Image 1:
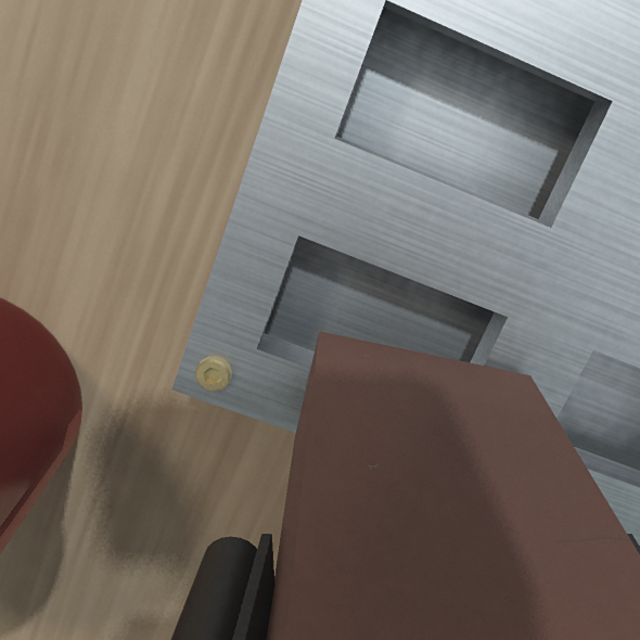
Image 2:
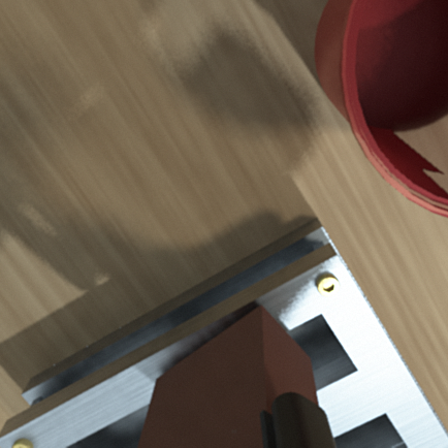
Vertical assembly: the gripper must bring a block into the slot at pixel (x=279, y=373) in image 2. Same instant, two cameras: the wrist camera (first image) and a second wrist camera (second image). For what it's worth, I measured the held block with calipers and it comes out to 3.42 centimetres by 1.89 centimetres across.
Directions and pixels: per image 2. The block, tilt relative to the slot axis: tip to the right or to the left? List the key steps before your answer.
Tip at (231, 366)
20 mm back along its center line: (228, 428)
If it were straight, that would be at (233, 428)
The difference has a component of 4.6 px to the left
At about 4.73 px/mm, that's 4.6 / 4.73 = 1.0 mm
Its rear end leans asin(1.0 / 20) = 3° that way, so its tip points to the right
Answer: Right

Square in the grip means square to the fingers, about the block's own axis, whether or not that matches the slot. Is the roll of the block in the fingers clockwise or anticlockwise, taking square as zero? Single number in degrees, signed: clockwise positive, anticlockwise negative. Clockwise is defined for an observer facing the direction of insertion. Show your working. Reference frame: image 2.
Across its tip, its midline runs from (183, 399) to (283, 331)
Square in the fingers, that would run from (194, 408) to (272, 321)
So it's rolled about 14° clockwise
Answer: 14

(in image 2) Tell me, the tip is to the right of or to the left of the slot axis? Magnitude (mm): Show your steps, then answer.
Tip at (231, 366), slot at (279, 373)
Gap along the axis ≈ 1.5 mm
Pushed straight in, it lands at (231, 362)
Its miss has a component of 46.8 px to the left
Scale that way ≈ 3.94 px/mm
Offset = 46.8 / 3.94 = 11.9 mm
Answer: Left, 11.9 mm

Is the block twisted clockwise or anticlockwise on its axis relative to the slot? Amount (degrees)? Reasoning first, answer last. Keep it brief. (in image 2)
Across its tip, its midline runs from (183, 399) to (283, 331)
Matched to the slot, that would run from (177, 393) to (289, 338)
So it's rolled about 8° anticlockwise
Answer: Anticlockwise, 8°

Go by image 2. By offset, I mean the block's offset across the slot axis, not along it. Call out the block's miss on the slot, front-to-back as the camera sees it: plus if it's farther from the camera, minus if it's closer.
-4.3 mm

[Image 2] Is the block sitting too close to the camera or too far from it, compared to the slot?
Too close
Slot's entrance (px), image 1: (381, 333)
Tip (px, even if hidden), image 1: (411, 404)
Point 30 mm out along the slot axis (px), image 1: (387, 420)
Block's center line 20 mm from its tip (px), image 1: (425, 475)
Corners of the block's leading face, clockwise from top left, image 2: (160, 377), (261, 306), (305, 356), (205, 421)
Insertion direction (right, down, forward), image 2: [0.01, -0.29, 0.96]
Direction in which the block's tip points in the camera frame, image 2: [0.06, -0.29, 0.96]
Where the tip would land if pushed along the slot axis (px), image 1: (410, 400)

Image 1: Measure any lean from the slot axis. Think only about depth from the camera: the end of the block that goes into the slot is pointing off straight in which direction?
Toward the camera

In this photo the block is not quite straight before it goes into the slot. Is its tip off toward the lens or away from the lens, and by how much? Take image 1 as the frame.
Toward the lens, 2°
